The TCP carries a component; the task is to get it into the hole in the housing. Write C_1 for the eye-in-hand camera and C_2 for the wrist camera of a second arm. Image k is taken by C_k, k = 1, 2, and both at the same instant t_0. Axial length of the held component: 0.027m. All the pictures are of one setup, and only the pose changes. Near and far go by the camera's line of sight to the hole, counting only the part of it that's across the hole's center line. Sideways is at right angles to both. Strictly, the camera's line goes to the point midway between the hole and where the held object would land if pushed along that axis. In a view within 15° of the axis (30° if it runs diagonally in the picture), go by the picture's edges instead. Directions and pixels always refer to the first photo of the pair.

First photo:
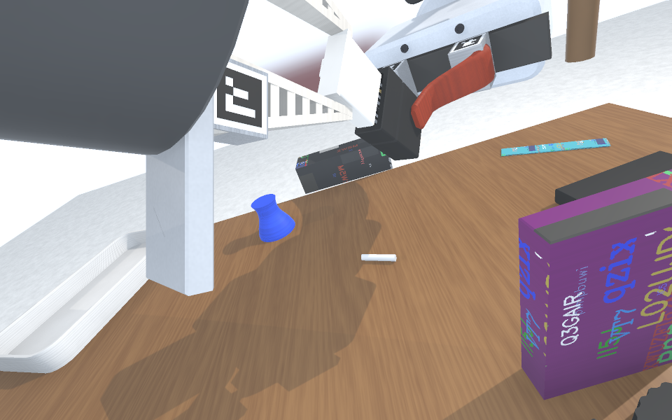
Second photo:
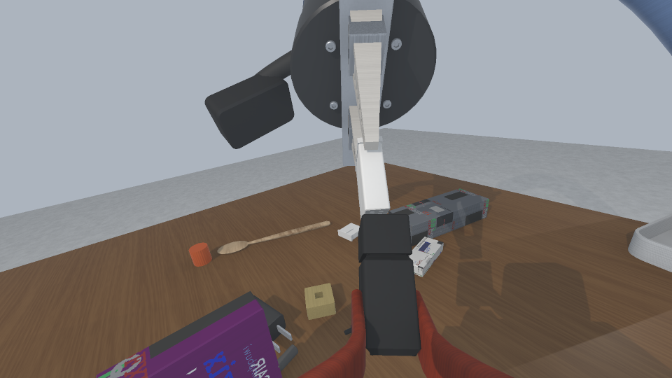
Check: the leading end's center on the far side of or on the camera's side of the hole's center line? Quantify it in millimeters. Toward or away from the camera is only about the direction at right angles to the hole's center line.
3 mm to the camera's side
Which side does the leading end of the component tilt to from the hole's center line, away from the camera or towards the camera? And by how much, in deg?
2 degrees away
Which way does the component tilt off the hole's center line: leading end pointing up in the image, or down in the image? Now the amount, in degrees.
4 degrees down
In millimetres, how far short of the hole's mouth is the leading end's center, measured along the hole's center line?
3 mm

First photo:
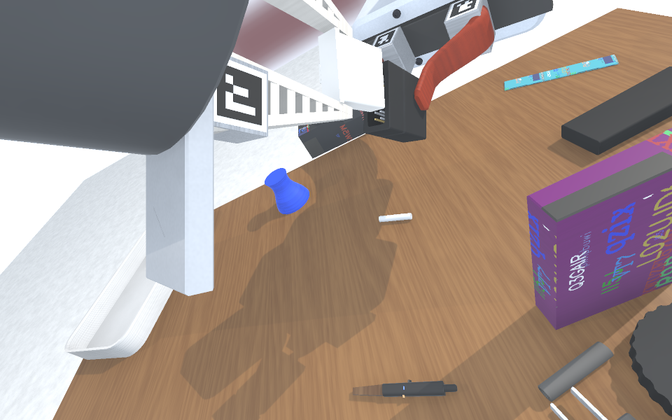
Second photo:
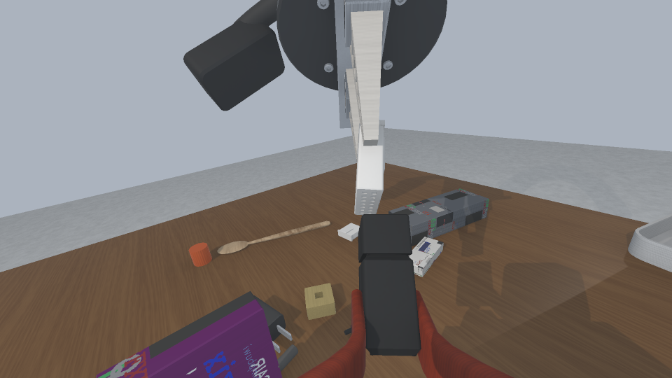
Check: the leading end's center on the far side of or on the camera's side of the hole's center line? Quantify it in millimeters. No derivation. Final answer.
2 mm to the camera's side
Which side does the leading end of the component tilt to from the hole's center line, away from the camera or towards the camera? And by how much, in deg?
1 degree towards
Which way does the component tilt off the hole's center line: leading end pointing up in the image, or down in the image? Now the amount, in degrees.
6 degrees up
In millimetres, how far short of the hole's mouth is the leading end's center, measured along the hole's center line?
7 mm

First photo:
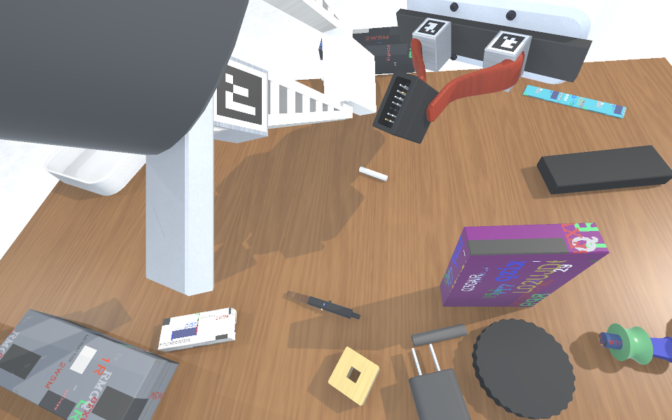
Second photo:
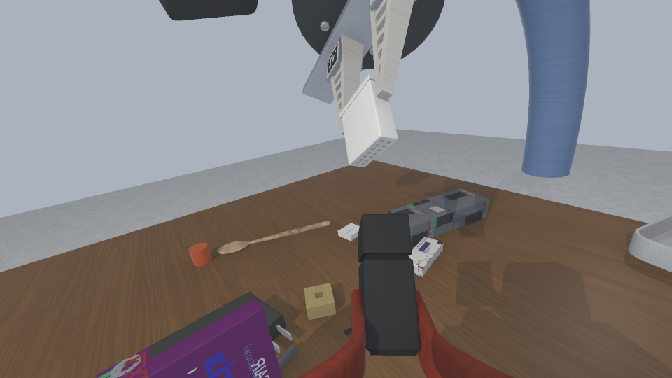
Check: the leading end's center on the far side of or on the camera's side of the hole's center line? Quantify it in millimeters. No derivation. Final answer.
2 mm to the camera's side
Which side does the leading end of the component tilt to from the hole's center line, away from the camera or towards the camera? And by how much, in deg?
7 degrees away
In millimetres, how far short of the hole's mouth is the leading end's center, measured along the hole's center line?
29 mm
